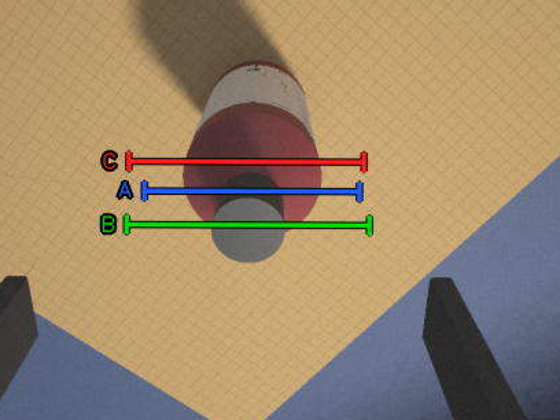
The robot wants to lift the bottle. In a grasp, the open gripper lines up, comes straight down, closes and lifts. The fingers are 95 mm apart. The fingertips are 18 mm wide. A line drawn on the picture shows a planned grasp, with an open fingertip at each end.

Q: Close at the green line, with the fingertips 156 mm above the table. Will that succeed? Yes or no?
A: Yes
